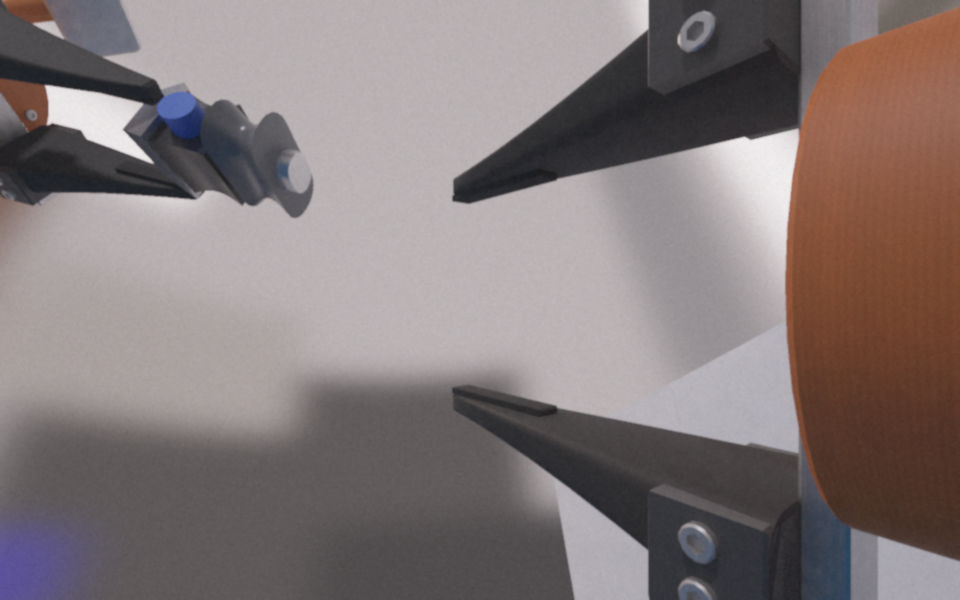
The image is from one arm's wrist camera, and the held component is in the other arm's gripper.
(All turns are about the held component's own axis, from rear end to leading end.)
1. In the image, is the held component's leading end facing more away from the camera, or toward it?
Toward
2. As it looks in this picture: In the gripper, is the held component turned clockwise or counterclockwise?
Counterclockwise
